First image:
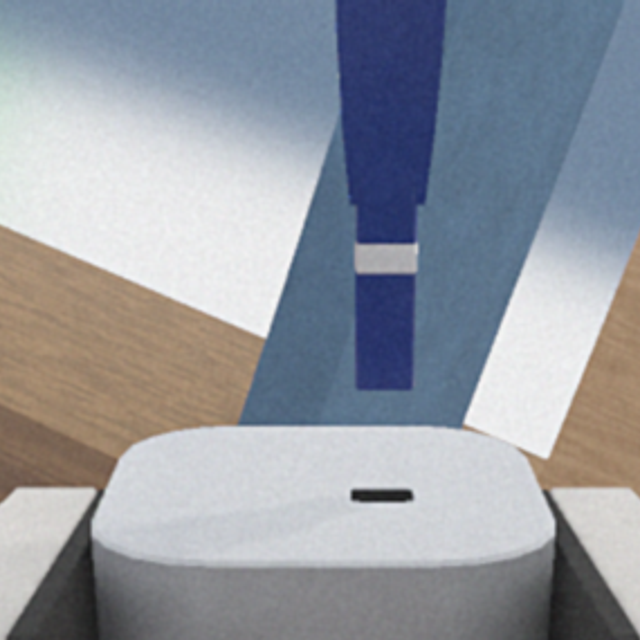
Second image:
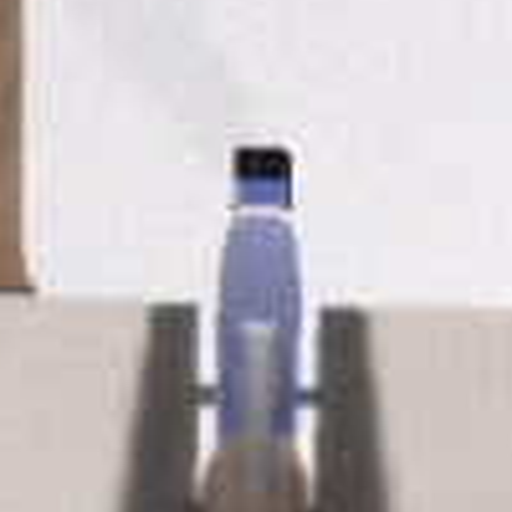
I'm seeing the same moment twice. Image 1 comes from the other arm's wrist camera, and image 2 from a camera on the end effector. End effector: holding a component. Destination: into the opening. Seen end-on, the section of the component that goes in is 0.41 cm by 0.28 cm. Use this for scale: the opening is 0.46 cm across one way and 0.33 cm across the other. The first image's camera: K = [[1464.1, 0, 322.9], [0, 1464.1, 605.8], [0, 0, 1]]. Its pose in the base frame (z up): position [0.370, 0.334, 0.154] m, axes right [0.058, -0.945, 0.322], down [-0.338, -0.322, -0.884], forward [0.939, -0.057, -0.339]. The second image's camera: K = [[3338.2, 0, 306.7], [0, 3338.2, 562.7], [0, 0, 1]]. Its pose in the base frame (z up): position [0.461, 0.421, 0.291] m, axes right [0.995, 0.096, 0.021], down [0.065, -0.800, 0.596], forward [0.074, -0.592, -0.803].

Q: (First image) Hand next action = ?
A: It's lined up and straight, so slide it straight in.
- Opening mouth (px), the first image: (382, 495)
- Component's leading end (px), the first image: (383, 385)
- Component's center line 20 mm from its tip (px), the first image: (388, 80)
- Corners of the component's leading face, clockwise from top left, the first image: (354, 381), (411, 381), (414, 390), (355, 390)
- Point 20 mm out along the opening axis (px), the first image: (386, 207)
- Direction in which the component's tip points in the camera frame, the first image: [0.00, 0.93, 0.38]
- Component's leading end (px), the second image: (260, 215)
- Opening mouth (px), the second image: (261, 186)
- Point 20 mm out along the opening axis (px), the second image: (259, 263)
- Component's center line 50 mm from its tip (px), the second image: (255, 472)
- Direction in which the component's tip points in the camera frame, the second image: [-0.01, -0.31, 0.95]
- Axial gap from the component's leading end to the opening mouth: 8.0 mm
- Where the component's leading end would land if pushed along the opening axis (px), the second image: (261, 186)
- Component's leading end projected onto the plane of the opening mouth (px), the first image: (382, 495)
